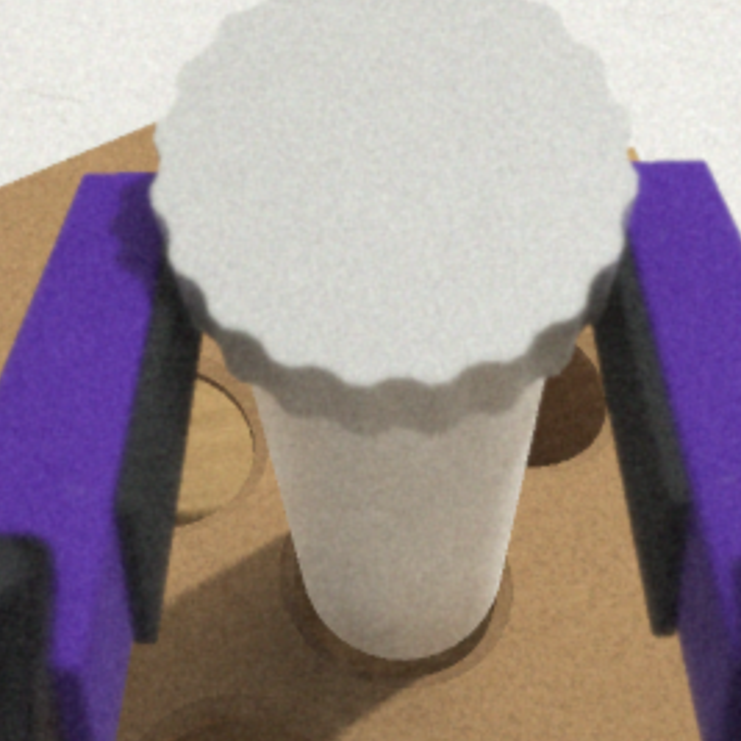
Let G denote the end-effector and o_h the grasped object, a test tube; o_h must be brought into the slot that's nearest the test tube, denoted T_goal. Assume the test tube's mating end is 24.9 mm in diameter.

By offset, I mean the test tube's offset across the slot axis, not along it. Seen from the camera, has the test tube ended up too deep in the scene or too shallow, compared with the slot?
Too shallow

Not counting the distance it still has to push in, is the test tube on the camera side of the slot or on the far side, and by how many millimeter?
On the camera side, 1 mm.

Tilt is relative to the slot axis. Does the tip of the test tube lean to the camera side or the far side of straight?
It leans to the far side, by 18°.

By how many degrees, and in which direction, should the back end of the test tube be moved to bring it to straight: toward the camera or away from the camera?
18°, away from the camera

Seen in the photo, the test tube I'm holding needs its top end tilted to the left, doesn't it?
No

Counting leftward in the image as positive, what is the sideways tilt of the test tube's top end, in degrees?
4°
